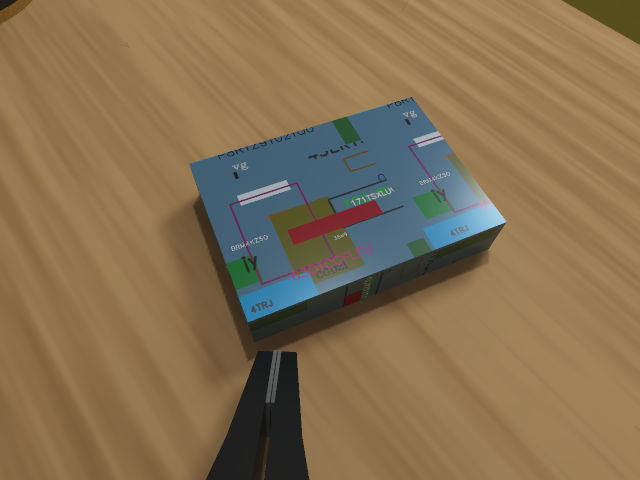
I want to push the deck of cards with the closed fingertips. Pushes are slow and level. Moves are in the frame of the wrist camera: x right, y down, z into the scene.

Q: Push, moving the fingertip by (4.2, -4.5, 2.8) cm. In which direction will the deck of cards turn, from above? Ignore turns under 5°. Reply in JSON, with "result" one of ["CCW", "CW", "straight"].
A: {"result": "CCW"}

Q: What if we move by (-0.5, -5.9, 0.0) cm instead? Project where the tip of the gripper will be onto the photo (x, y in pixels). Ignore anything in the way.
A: (258, 163)
